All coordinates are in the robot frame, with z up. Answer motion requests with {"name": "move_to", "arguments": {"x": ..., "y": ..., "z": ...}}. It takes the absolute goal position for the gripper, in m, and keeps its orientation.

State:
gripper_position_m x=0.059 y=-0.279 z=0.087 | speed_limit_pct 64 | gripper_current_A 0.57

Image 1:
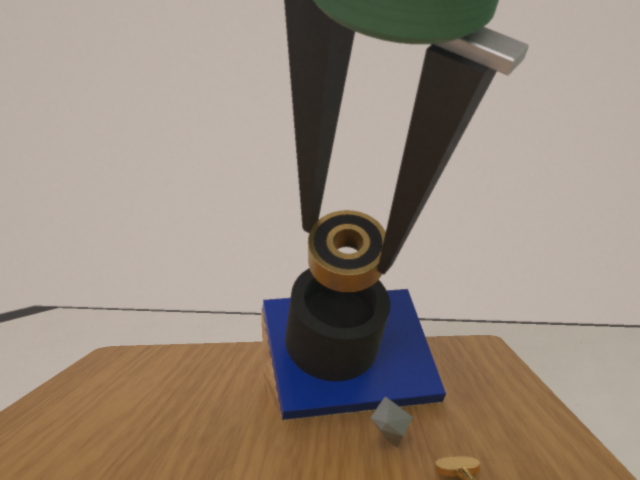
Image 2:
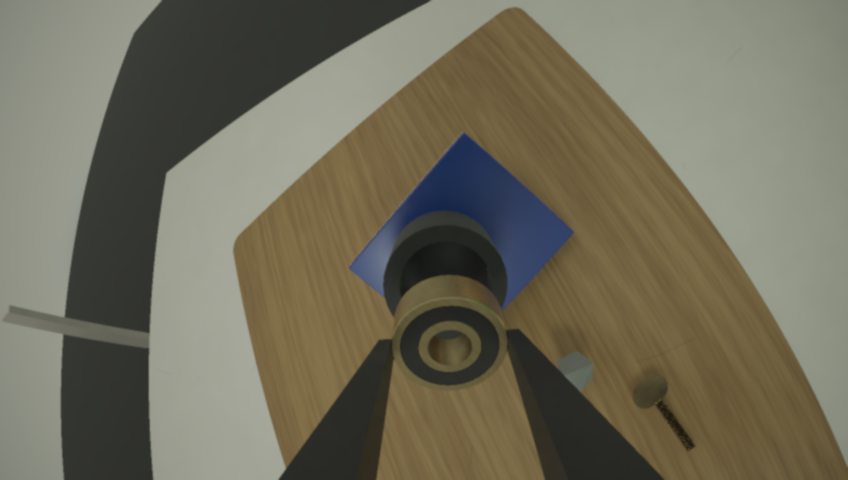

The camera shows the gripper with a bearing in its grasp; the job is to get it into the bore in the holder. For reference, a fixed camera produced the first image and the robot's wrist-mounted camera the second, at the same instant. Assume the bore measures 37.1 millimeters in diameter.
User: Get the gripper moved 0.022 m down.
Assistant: {"name": "move_to", "arguments": {"x": 0.059, "y": -0.279, "z": 0.065}}
